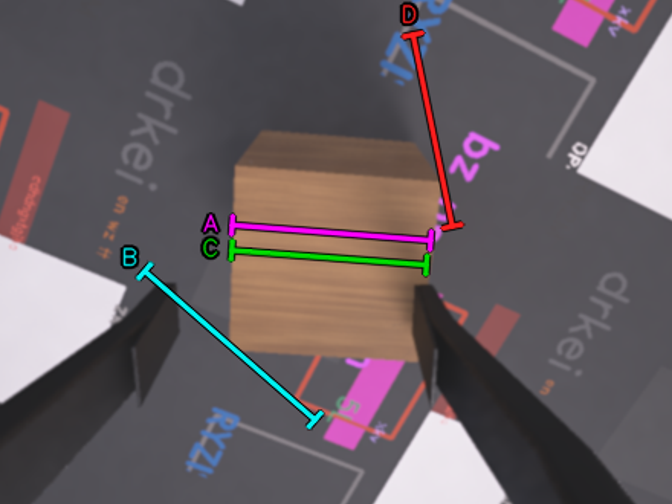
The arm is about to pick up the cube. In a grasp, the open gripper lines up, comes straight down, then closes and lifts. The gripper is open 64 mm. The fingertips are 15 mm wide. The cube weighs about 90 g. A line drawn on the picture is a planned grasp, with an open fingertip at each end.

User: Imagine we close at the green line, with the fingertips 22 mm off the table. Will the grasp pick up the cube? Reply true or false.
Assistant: true
